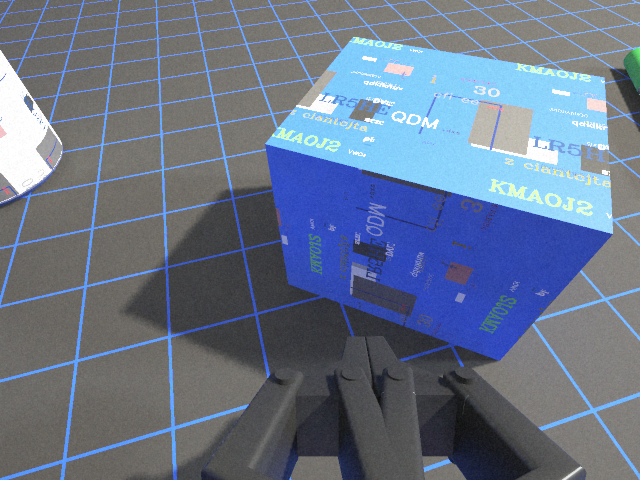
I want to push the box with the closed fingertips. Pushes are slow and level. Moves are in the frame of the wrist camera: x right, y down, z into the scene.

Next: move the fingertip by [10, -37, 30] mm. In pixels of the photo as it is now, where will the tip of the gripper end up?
[383, 233]

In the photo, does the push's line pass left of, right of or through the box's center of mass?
Left of it

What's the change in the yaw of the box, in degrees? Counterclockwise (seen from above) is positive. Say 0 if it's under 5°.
-6
